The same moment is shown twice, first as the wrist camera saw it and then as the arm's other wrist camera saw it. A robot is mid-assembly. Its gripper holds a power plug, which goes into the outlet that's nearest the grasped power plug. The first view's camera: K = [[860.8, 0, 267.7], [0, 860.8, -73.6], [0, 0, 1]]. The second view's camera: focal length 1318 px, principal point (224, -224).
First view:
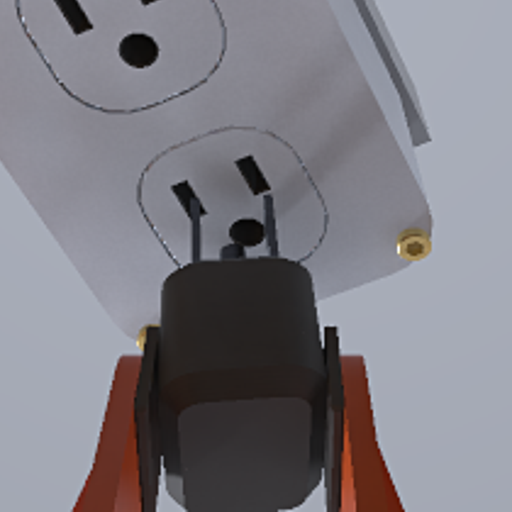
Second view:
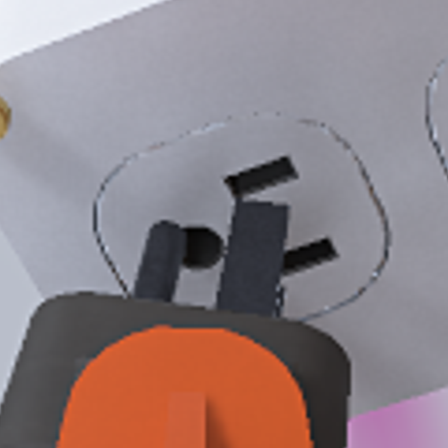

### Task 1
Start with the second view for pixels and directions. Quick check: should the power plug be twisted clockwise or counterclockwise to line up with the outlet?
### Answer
counterclockwise
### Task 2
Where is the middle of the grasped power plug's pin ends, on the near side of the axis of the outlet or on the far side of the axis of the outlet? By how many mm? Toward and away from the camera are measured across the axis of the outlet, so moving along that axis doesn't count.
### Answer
near side, 0.3 mm
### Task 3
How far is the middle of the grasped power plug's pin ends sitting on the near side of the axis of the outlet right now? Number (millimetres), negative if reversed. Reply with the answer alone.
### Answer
0.3
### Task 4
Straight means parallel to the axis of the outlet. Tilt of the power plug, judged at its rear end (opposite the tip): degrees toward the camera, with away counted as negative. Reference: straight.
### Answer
-4°
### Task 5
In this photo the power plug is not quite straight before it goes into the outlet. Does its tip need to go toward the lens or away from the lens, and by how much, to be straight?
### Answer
Away from the lens, 4°
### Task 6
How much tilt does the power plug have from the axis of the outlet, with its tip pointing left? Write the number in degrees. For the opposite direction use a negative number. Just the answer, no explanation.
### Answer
-8
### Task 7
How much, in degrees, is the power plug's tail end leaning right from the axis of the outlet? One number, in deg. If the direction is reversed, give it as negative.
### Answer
-8
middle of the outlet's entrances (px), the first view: (233, 209)
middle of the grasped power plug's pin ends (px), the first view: (232, 228)
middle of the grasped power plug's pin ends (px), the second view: (217, 239)
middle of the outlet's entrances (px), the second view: (242, 232)
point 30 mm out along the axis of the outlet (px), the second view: (244, 443)
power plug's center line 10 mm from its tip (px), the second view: (204, 306)
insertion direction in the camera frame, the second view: [0.01, -0.36, 0.93]
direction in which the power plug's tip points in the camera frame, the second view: [0.15, -0.43, 0.89]
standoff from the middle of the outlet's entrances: 1.6 mm
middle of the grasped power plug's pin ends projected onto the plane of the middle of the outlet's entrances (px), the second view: (217, 230)
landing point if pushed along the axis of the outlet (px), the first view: (232, 221)
